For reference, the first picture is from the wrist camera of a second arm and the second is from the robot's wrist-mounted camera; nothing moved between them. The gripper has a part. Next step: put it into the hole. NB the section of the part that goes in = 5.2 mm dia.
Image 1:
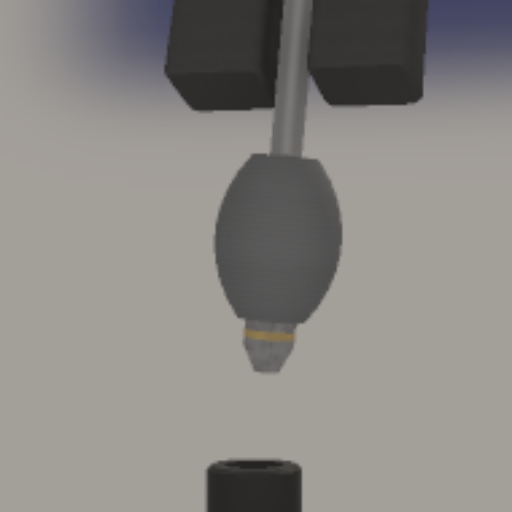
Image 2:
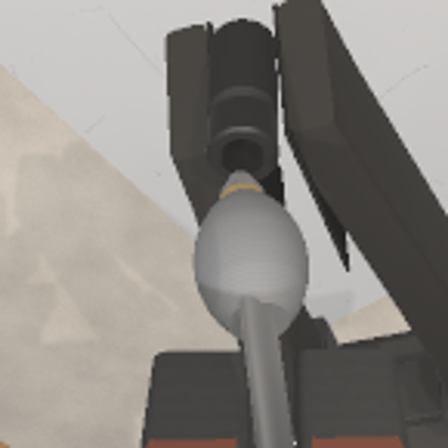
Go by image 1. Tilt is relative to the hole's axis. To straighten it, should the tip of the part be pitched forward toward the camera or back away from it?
The tip should be pitched forward toward the camera.
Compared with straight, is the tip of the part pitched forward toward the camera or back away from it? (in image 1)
The tip is pitched back away from the camera.
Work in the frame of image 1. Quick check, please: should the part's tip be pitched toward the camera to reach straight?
Yes
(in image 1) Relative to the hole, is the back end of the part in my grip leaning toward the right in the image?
Yes
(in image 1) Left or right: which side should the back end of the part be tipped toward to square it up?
Left
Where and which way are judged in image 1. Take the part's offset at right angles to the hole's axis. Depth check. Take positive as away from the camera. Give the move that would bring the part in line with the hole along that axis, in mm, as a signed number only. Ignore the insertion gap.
-4.3
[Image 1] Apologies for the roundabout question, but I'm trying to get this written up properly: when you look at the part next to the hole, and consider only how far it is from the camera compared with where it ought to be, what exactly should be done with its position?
Move it closer to the camera
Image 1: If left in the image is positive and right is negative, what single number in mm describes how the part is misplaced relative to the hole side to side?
-1.2 mm
